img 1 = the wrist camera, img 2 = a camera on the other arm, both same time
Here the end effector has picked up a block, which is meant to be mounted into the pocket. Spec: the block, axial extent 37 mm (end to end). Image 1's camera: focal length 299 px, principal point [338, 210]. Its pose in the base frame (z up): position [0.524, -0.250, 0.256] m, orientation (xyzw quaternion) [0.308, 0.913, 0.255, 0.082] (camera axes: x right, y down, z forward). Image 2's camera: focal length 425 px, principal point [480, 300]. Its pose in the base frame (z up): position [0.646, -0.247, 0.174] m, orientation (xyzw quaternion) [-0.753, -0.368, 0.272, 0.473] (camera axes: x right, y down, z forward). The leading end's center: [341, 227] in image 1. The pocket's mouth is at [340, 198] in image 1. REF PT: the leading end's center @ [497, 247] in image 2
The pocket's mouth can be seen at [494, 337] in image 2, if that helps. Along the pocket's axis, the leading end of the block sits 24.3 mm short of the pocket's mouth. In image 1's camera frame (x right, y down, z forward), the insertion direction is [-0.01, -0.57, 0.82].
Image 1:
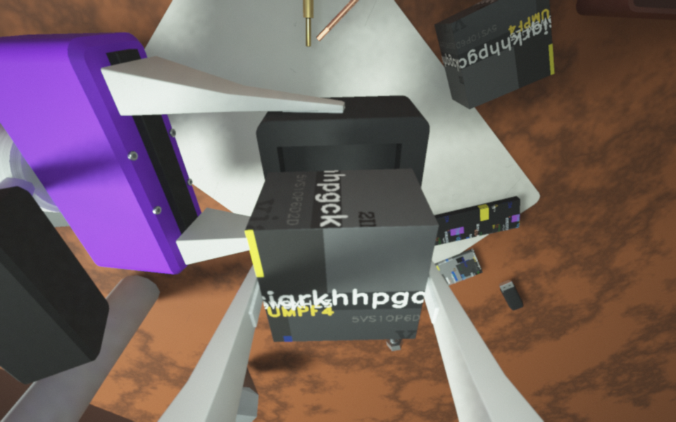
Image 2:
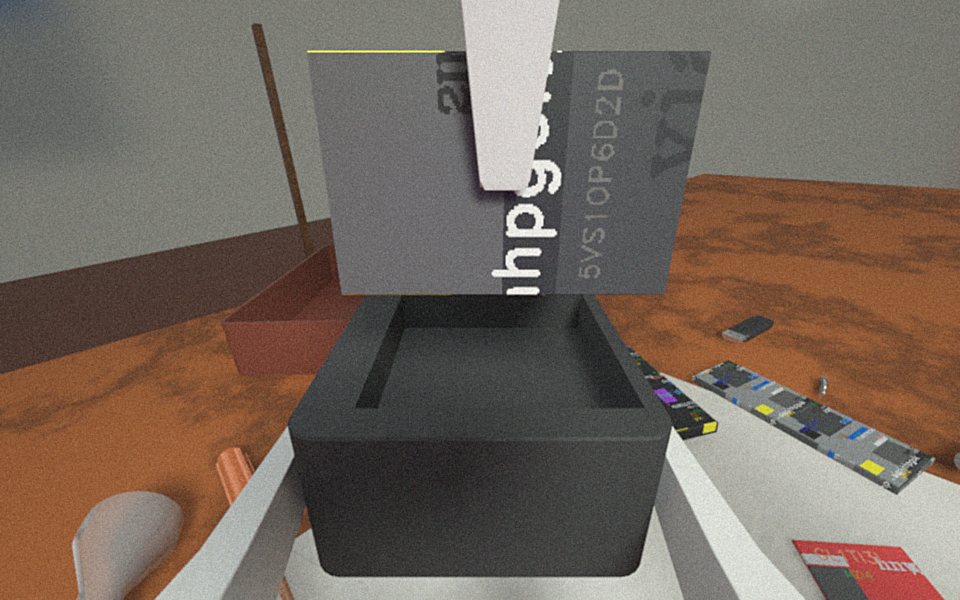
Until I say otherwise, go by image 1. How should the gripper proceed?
It's lined up and straight, so slide it straight in.
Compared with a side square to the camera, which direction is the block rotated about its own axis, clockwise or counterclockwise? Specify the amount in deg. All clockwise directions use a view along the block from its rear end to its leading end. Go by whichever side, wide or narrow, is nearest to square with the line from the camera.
0°
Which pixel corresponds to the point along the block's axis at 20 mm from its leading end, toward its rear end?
[342, 258]
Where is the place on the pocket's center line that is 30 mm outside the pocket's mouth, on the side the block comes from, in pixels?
[341, 235]
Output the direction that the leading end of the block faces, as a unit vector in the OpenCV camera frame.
[-0.01, -0.57, 0.82]
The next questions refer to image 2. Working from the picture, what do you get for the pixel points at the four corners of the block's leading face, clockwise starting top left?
[398, 219], [588, 219], [664, 294], [341, 294]
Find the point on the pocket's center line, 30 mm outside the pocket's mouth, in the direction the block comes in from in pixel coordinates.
[496, 223]
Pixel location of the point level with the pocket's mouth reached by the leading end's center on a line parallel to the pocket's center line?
[495, 337]
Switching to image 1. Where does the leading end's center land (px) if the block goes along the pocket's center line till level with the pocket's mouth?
[340, 198]
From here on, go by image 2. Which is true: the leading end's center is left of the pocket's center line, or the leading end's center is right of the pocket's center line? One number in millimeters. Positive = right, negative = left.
0.2
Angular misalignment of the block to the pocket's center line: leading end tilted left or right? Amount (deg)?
0°
